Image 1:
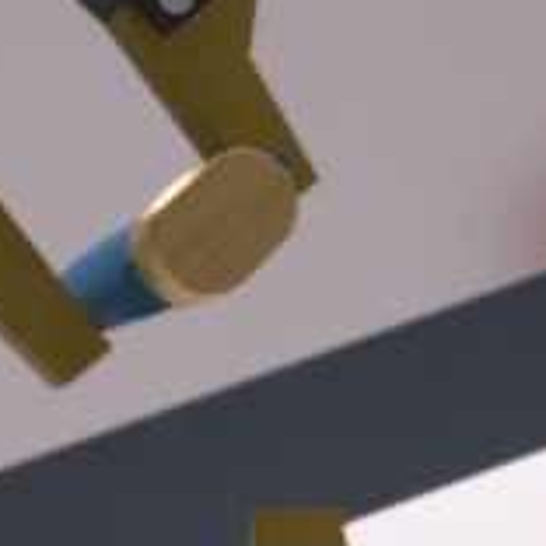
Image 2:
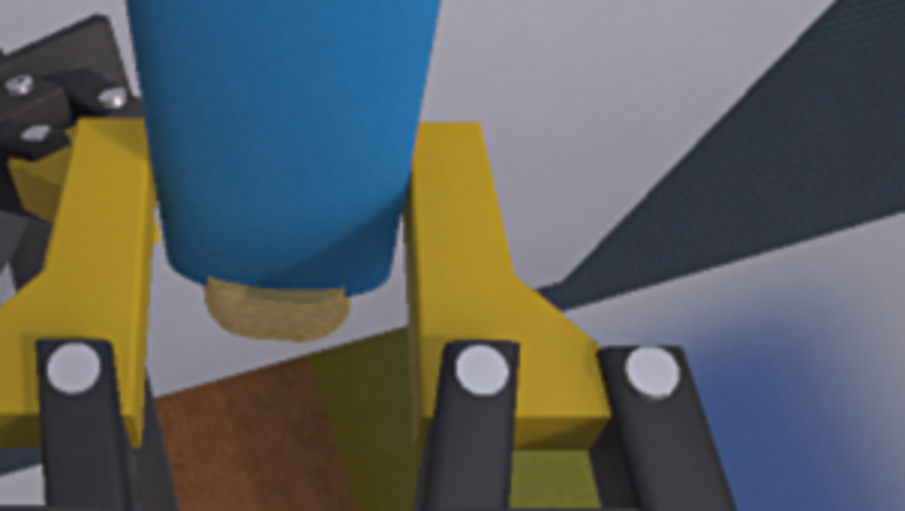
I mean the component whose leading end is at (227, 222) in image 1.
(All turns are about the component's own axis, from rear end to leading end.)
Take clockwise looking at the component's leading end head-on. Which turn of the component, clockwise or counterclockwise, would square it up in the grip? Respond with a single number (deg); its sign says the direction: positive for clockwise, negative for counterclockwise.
+5

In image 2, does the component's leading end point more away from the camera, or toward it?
Away
